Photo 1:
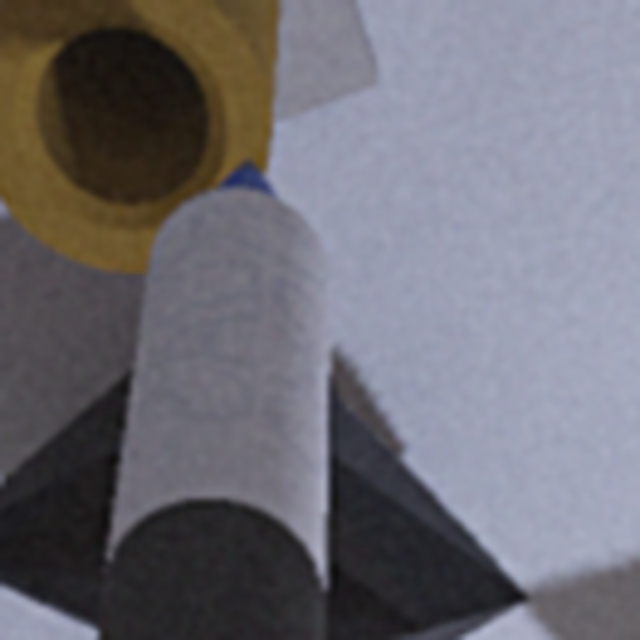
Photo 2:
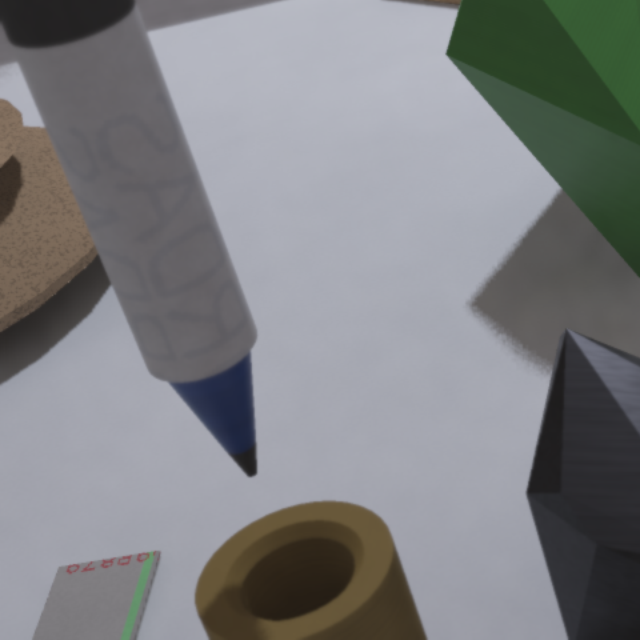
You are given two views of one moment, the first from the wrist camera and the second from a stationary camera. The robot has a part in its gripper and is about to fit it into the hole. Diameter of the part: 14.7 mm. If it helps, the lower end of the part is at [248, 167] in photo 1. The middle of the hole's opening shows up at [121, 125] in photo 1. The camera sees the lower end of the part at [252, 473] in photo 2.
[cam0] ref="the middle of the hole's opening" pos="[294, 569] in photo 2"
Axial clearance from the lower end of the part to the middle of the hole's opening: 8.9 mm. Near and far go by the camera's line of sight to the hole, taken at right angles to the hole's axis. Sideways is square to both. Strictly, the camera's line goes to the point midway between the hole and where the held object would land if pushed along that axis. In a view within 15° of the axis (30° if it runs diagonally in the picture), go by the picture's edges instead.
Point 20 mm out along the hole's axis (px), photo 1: [104, 222]
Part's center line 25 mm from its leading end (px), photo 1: [238, 297]
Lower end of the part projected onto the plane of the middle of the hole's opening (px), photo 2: [271, 521]
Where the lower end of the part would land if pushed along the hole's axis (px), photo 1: [251, 126]
